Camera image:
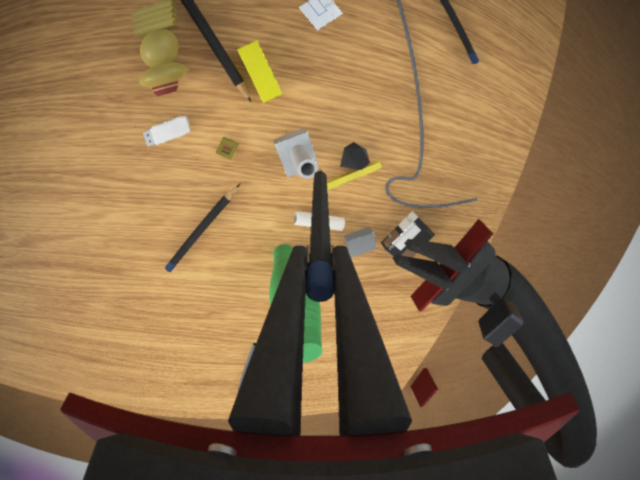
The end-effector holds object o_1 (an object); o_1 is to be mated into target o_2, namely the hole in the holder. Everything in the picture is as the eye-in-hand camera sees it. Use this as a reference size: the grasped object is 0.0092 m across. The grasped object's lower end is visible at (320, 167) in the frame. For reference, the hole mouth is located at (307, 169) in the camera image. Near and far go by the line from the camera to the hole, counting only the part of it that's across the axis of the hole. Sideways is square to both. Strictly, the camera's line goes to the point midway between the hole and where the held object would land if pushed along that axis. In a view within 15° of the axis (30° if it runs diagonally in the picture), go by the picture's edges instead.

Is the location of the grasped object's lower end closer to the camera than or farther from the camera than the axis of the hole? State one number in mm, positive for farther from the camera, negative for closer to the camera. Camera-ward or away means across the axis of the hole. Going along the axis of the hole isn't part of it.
-1.2
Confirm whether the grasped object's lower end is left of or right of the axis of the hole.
Right
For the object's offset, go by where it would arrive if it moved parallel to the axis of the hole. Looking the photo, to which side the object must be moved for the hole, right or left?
Left
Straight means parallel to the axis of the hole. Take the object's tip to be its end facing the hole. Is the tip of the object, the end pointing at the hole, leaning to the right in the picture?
Yes
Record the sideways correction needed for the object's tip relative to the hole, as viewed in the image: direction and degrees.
Left, 10°
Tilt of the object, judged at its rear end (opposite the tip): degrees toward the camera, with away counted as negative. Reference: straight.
8°
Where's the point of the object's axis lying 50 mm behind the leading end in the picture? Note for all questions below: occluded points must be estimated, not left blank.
(320, 194)
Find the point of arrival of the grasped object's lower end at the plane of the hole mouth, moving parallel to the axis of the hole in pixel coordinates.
(316, 162)
